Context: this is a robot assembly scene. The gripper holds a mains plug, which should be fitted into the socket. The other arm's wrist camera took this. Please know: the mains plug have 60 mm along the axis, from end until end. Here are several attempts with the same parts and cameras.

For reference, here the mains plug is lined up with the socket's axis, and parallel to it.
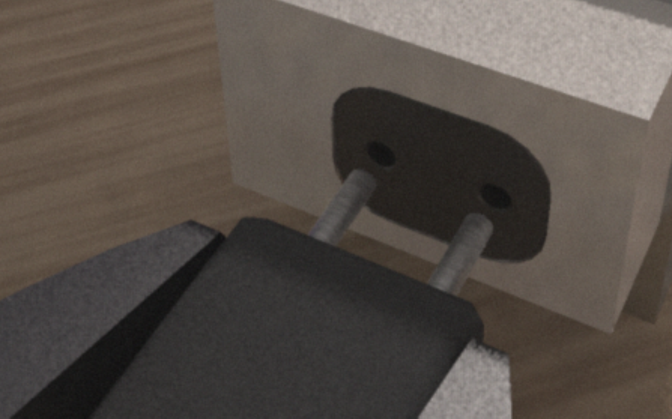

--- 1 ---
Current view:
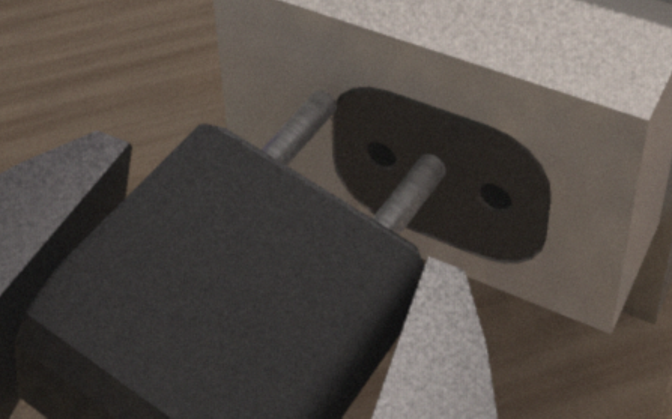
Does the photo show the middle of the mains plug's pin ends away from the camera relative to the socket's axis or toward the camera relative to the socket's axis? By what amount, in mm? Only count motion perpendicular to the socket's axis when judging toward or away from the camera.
toward, 5.3 mm
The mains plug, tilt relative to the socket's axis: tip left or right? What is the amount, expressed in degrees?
right, 4 deg
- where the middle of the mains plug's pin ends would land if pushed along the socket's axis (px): (388, 117)
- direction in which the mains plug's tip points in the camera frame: [0.55, -0.53, 0.65]

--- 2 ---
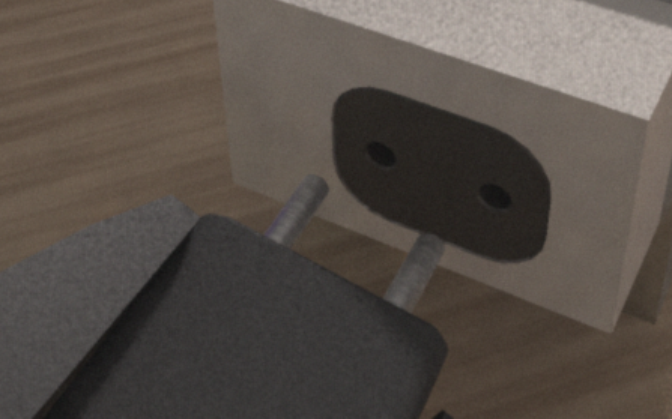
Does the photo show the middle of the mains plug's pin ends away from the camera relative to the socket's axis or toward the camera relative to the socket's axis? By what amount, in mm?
away, 1.7 mm
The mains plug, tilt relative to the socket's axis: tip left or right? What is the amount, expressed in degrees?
left, 1 deg
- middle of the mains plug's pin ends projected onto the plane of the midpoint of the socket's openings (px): (405, 164)
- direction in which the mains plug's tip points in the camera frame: [0.44, -0.49, 0.75]

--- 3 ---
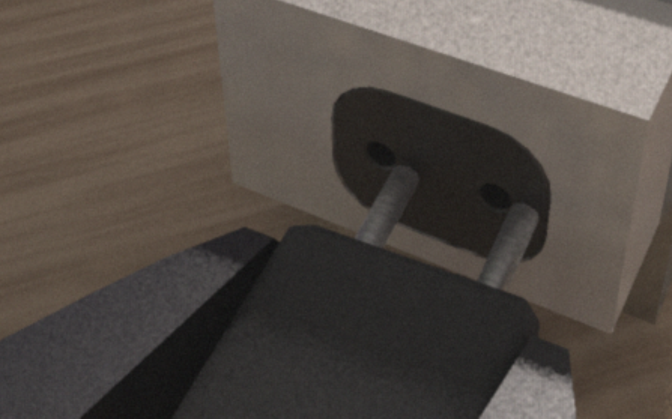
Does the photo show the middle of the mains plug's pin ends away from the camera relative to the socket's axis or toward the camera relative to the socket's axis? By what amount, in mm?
toward, 1.5 mm
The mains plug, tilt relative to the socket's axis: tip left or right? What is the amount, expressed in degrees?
left, 3 deg
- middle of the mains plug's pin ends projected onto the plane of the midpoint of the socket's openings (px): (467, 188)
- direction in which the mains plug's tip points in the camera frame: [0.45, -0.61, 0.65]

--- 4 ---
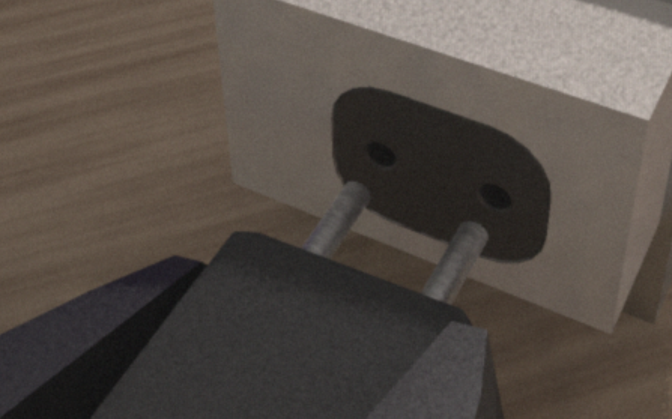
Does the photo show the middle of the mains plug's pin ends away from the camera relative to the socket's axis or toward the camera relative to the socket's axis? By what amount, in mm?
away, 0.3 mm
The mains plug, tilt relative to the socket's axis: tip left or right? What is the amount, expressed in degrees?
0 deg
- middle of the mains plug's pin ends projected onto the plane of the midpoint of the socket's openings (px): (436, 178)
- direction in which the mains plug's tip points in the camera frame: [0.48, -0.54, 0.68]

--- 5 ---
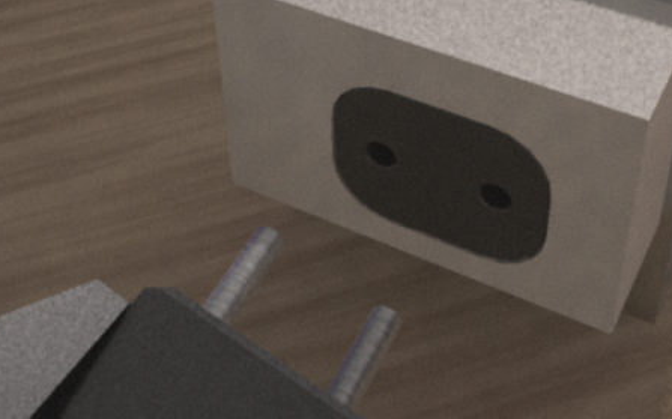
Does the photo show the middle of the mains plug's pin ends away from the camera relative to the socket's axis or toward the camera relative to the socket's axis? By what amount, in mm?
toward, 3.0 mm
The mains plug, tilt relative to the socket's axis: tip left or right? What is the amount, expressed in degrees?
left, 2 deg
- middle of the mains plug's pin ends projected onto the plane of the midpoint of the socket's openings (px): (414, 147)
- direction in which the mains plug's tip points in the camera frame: [0.46, -0.55, 0.70]

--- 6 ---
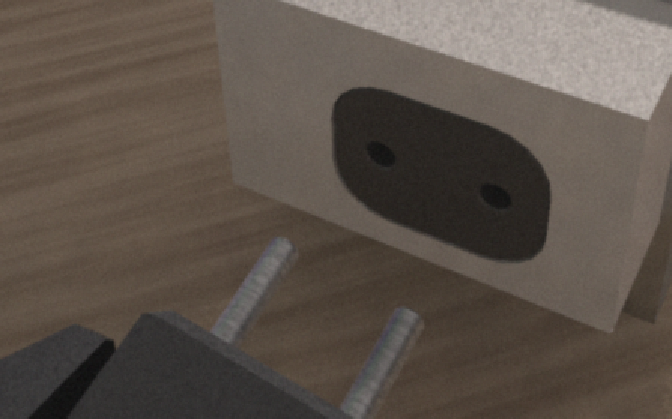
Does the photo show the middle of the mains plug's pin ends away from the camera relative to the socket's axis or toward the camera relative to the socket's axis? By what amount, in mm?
toward, 6.4 mm
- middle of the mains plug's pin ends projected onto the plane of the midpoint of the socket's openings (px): (436, 144)
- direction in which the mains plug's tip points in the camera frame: [0.49, -0.63, 0.60]
